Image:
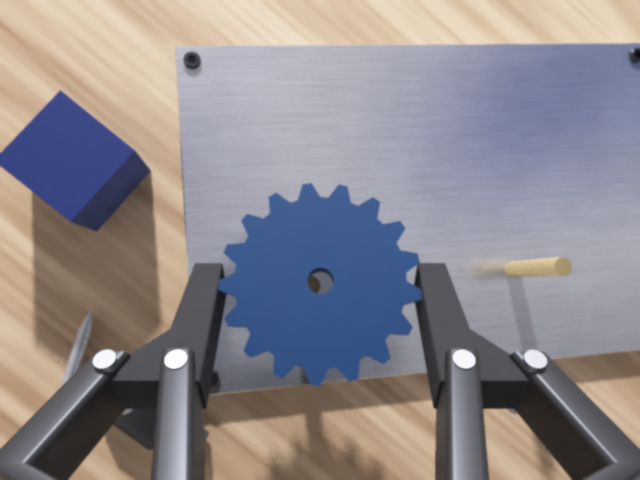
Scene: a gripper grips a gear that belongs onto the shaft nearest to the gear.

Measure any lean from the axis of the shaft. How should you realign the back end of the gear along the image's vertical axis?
Tilt it down
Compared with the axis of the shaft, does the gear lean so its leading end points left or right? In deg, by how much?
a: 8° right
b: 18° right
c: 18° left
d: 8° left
a
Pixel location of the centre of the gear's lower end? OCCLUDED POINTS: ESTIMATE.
(320,284)
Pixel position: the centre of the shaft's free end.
(310,286)
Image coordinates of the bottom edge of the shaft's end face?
(310,296)
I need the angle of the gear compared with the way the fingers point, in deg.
52°
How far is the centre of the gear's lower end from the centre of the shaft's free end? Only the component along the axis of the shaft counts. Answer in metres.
Hard to tell from nearly end-on: probably 0.0000 to 0.0080 m. A side view would settle it.
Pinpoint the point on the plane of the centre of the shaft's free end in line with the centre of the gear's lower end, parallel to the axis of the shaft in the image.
(317,284)
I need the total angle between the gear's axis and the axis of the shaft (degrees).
10°
